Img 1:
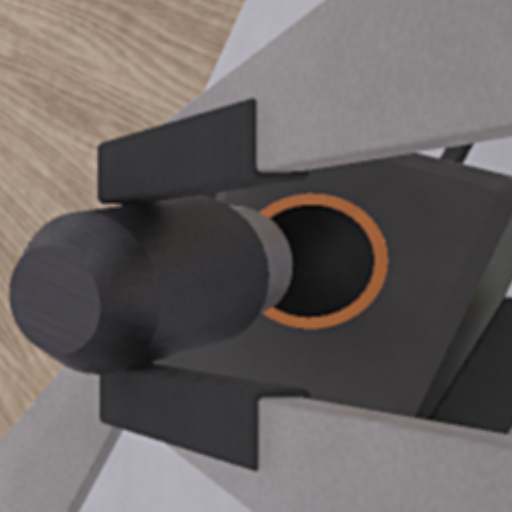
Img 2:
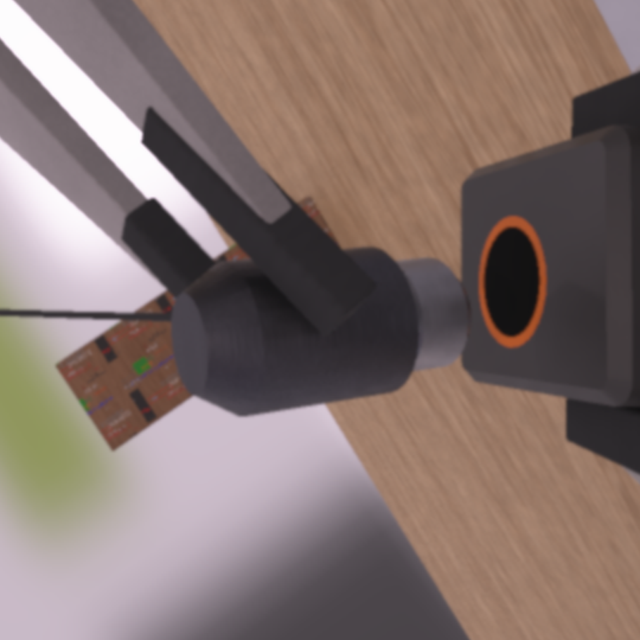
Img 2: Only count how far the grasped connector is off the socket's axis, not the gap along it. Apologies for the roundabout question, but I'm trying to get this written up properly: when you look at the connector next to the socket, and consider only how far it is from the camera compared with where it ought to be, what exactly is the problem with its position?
It's too close to the camera
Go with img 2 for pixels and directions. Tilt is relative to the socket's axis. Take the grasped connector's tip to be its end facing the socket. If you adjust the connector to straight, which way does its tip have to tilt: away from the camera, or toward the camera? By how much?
Toward the camera, 11 degrees
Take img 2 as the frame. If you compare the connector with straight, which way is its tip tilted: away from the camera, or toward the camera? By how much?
Away from the camera, 11 degrees
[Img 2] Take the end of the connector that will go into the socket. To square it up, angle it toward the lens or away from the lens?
Toward the lens
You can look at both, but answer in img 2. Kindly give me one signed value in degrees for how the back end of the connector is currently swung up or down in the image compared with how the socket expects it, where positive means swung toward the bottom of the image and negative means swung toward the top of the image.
+7°
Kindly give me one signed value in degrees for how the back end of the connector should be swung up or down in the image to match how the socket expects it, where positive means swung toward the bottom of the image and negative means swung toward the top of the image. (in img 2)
-7°
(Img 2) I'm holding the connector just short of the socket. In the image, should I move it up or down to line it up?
up
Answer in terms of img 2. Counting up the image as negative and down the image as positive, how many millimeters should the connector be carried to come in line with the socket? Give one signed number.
-5.1 mm
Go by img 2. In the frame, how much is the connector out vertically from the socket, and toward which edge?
5.1 mm, toward the bottom edge
